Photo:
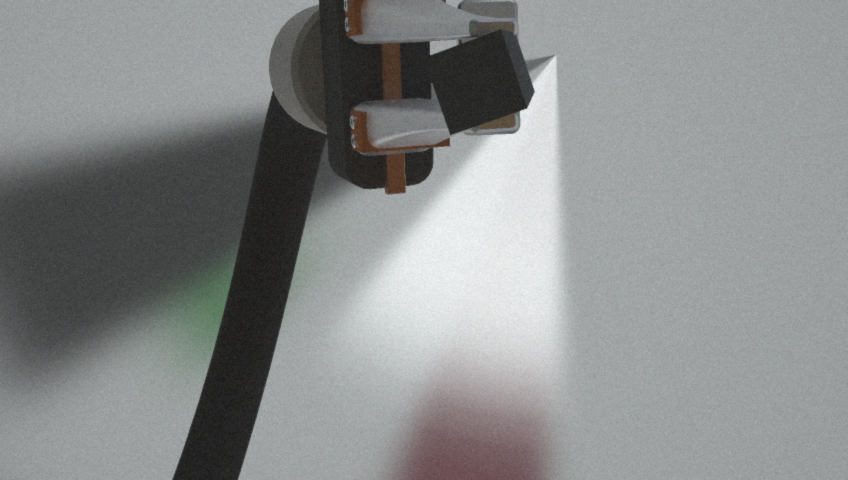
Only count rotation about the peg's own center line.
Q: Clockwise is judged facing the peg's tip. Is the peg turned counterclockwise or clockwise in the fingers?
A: counterclockwise
